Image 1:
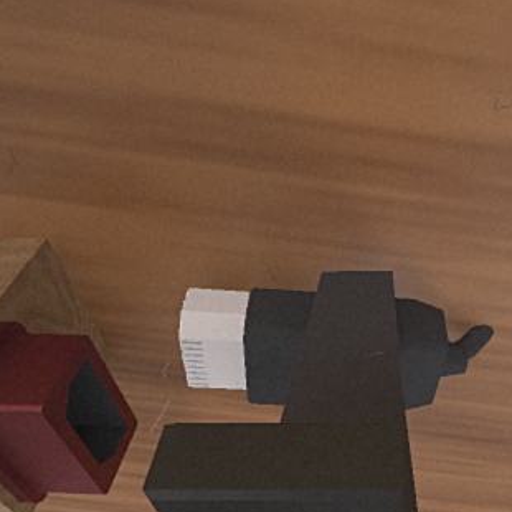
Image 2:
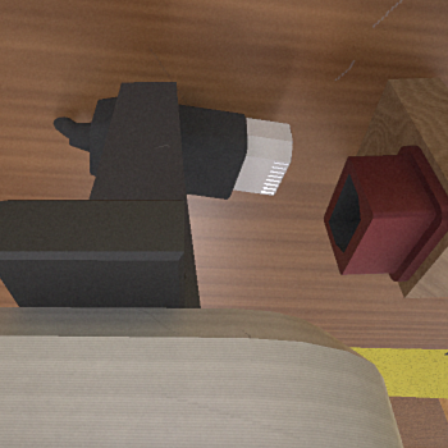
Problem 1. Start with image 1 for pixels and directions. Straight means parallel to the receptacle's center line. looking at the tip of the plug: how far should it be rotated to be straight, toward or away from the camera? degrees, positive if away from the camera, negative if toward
+10°

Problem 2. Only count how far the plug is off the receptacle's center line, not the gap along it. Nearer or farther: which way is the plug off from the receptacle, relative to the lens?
Farther

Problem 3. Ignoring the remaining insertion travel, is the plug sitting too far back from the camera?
Yes.

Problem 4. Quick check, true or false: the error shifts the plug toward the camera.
False

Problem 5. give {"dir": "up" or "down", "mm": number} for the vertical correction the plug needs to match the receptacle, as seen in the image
{"dir": "down", "mm": 14.4}

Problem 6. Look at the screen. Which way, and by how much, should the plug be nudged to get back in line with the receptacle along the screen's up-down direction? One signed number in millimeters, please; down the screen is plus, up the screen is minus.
+14.4 mm

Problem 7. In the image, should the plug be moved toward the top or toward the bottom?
Bottom
